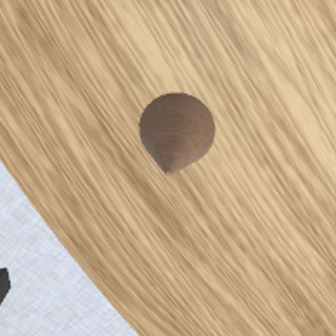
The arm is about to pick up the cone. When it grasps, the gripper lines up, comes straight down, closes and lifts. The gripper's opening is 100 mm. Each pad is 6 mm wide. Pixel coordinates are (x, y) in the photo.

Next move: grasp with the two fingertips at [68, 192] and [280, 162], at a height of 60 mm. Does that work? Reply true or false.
false
